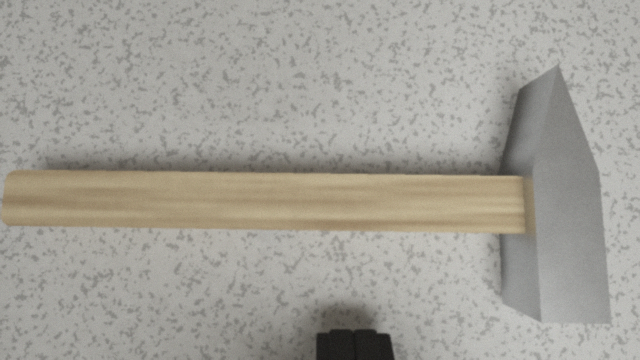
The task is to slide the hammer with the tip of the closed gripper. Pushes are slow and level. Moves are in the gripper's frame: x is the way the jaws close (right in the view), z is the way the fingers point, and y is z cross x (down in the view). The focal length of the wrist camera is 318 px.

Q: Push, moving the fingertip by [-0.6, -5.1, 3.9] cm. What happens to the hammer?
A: It slides, and turns clockwise by about 20° (seen from above).

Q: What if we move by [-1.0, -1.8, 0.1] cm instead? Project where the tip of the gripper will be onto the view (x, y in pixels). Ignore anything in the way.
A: [327, 308]
